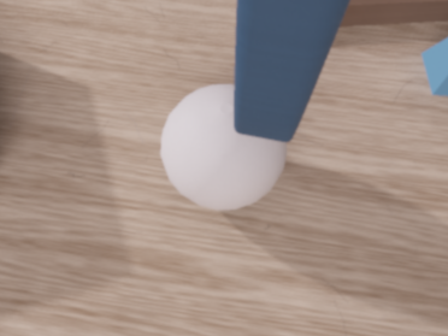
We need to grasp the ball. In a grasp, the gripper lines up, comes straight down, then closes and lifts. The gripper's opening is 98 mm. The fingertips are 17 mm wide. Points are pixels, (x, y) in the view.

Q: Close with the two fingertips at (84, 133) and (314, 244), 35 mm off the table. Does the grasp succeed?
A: No
